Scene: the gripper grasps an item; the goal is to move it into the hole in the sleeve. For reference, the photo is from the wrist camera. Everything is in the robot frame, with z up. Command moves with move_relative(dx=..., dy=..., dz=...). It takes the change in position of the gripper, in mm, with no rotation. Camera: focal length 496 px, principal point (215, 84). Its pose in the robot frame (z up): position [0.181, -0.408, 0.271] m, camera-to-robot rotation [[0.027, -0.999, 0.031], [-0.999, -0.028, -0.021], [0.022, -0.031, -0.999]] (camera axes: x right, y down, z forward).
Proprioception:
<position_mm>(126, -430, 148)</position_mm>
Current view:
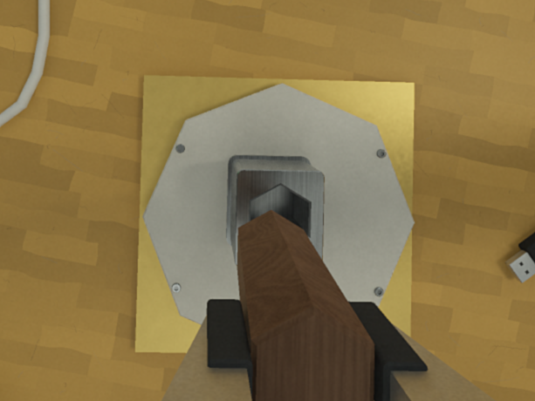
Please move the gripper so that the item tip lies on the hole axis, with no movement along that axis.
move_relative(dx=2, dy=-9, dz=0)
